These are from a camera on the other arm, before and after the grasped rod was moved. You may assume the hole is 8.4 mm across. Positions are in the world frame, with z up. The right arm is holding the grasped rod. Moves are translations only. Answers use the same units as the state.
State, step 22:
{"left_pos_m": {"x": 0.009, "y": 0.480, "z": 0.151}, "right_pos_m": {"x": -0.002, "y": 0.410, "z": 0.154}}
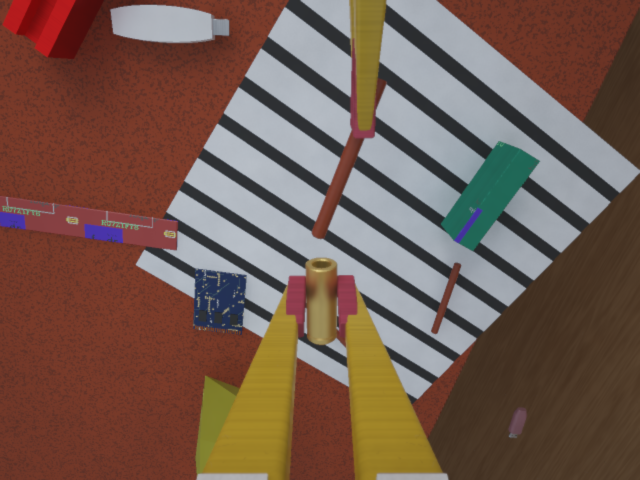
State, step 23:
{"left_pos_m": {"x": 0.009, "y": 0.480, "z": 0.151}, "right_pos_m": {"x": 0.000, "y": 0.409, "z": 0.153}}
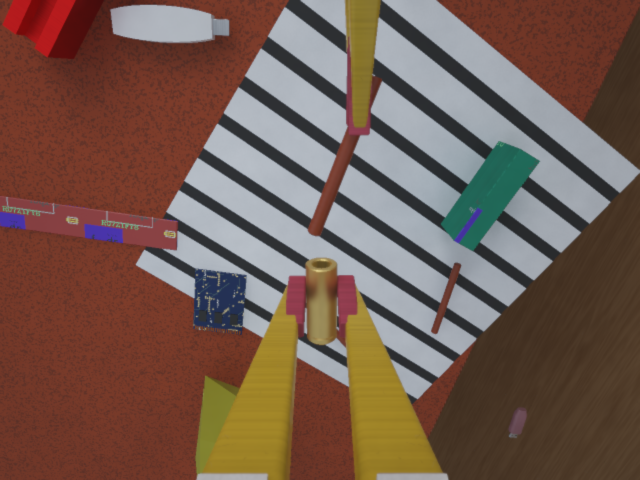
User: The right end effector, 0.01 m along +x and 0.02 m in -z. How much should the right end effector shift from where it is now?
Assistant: {"x": 0.010, "y": 0.000, "z": -0.020}
